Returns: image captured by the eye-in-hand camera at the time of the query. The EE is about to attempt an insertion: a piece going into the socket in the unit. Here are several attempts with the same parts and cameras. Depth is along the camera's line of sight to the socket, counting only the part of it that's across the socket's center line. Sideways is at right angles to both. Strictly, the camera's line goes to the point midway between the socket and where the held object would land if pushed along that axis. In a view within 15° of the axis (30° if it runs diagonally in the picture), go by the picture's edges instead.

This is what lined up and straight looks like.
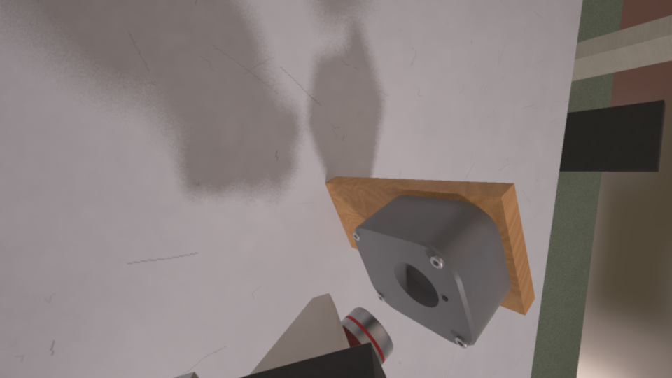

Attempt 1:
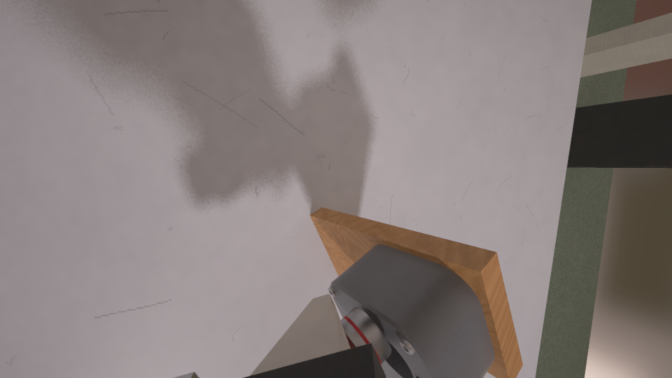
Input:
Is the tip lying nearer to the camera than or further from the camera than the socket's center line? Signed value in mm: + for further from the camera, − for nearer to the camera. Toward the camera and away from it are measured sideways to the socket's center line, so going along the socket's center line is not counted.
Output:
-10.8

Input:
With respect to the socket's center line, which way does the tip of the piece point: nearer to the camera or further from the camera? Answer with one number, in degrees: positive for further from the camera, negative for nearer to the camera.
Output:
-5

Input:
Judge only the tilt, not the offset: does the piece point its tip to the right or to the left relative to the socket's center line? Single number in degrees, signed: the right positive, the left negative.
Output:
2
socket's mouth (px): [389, 354]
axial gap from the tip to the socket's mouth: 1.7 mm

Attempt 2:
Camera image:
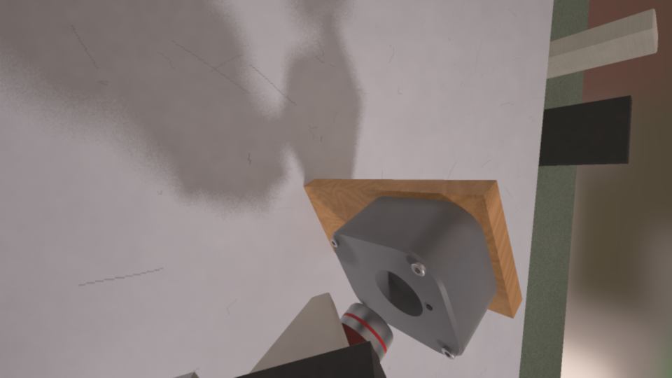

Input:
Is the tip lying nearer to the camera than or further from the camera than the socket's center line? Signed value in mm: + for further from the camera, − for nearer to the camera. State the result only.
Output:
4.5

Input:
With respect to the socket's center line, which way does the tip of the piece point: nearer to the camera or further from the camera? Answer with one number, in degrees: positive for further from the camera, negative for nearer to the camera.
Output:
2

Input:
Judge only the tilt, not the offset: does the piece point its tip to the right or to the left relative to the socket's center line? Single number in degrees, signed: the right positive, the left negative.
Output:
-5
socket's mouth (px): [397, 292]
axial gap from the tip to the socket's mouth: 11.5 mm

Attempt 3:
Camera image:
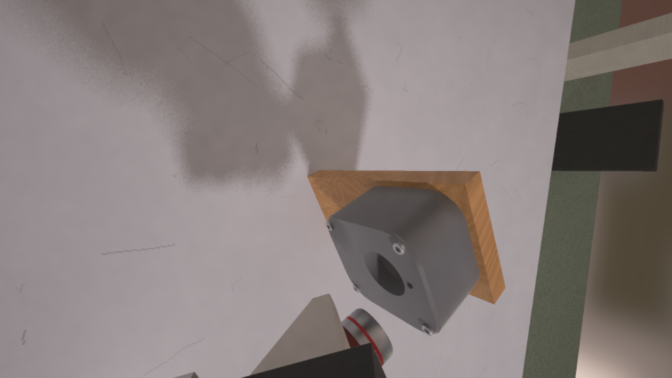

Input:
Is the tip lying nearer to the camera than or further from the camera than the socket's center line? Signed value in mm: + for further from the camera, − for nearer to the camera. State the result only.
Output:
0.6

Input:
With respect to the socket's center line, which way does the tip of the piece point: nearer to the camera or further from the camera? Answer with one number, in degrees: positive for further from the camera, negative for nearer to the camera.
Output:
-1

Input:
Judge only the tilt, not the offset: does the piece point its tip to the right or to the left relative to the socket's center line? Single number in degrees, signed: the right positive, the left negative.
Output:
2
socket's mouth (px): [383, 273]
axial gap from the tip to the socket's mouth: 15.5 mm

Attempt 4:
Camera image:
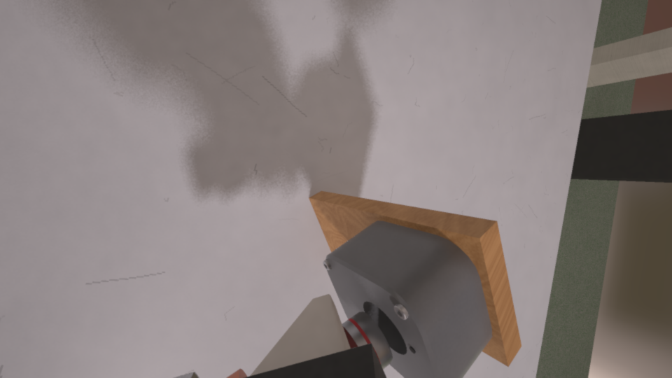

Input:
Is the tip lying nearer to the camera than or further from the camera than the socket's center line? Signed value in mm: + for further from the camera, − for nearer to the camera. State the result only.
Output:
0.0

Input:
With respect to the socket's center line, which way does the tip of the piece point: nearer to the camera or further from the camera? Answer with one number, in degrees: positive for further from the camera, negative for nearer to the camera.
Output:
-1

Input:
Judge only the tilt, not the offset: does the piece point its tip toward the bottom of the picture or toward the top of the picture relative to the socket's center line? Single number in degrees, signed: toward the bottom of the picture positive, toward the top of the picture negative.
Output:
6
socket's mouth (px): [383, 327]
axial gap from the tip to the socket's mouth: 3.7 mm
